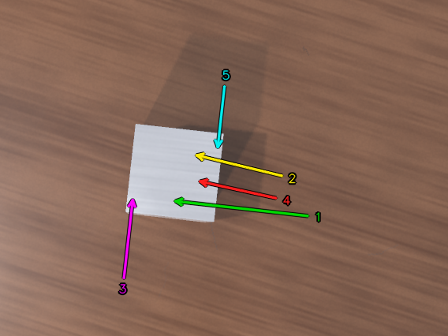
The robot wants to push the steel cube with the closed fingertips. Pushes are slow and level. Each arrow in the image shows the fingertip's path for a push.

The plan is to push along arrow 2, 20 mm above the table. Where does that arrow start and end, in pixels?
From [281, 175] to [196, 155]

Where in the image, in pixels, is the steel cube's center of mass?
[172, 176]

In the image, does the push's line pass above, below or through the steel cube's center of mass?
Above it

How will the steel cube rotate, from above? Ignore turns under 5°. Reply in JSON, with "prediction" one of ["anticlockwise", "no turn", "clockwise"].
{"prediction": "anticlockwise"}
